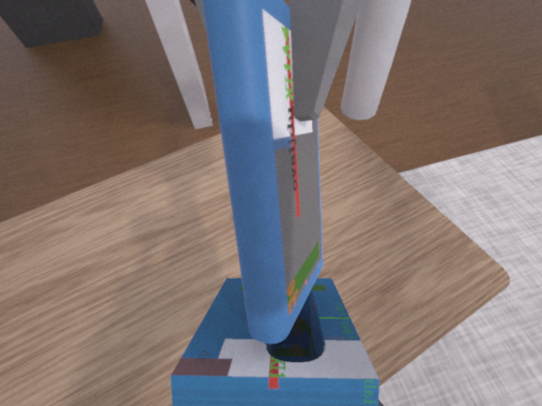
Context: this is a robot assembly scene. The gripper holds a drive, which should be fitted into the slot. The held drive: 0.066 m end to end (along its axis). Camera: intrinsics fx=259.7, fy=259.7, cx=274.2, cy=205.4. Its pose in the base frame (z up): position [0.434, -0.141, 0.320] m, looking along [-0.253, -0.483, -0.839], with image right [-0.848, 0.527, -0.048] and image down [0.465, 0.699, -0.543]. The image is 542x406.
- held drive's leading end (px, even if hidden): (292, 294)
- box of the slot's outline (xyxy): [266, 282, 323, 361]
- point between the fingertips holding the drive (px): (277, 122)
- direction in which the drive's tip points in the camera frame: [0.09, 0.95, 0.29]
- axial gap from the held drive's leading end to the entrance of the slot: 6 mm
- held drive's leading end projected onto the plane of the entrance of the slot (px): (292, 314)
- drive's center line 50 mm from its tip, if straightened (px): (291, 105)

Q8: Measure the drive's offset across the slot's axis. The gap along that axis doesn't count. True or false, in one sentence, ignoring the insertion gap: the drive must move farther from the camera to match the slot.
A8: True, it must move farther from the camera.

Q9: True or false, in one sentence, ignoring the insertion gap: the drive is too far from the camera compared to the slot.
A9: False, it is not too far from the camera.

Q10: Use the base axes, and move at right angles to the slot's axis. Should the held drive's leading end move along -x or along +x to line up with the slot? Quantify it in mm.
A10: -x, 1 mm

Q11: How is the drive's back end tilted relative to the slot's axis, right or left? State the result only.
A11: left

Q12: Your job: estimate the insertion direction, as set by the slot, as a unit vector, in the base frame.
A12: [0.43, 0.65, -0.63]

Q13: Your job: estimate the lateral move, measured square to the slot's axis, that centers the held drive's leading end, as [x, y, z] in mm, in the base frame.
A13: [-0.8, -1.1, -1.7]

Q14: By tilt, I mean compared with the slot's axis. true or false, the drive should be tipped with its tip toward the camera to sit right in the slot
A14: true

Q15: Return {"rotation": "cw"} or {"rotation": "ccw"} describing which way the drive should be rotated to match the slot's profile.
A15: {"rotation": "ccw"}

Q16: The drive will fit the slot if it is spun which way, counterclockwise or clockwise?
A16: counterclockwise

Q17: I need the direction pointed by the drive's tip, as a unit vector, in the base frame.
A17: [0.30, 0.57, -0.76]
